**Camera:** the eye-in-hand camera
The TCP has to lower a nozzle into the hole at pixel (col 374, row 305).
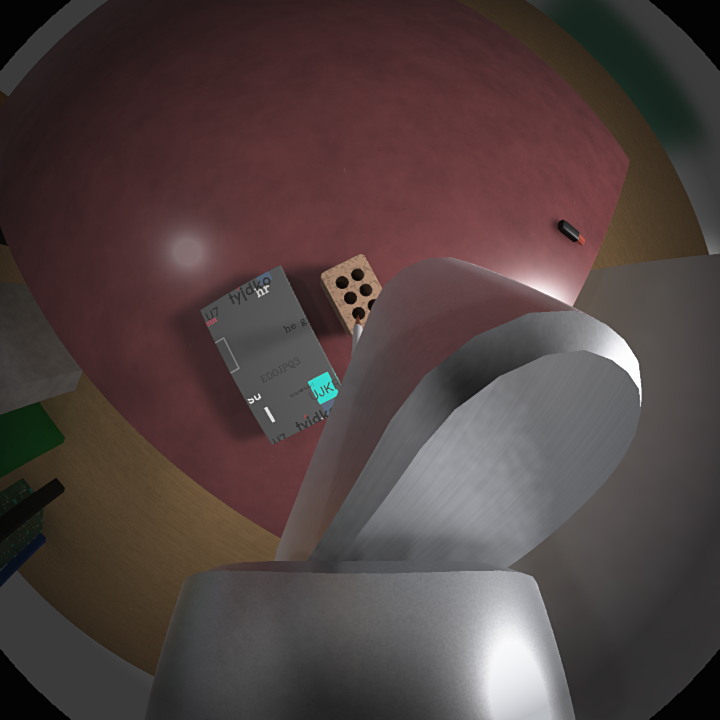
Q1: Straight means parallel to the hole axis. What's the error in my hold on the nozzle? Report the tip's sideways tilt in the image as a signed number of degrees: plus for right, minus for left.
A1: 8°

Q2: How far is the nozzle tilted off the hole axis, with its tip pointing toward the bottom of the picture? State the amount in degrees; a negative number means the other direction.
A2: -20

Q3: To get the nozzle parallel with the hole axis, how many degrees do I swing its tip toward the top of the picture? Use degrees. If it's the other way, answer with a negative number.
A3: -20

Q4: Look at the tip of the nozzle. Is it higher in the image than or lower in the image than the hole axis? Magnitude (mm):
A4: Lower, 8.6 mm

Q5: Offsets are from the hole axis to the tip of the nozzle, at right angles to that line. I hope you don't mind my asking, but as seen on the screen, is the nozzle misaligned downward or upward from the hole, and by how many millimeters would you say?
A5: Downward, 8.6 mm

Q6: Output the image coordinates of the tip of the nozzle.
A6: (358, 315)

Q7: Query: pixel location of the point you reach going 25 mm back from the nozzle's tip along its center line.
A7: (357, 325)

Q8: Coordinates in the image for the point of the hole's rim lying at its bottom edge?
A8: (374, 312)

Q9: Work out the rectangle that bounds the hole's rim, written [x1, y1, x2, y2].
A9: [367, 298, 380, 312]

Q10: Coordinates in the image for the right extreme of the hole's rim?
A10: (380, 305)

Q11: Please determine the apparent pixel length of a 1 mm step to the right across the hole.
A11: 1.2

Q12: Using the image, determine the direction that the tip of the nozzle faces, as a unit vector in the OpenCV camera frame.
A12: [0.00, -0.44, 0.90]

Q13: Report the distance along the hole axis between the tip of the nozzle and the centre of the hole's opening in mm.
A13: Can't tell exactly when looking along the axis: about 1 to 26 mm. A look from the side would settle it.

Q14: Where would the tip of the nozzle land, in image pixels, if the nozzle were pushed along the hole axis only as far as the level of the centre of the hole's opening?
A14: (357, 315)

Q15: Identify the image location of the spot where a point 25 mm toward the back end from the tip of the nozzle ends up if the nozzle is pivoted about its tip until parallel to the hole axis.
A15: (362, 313)
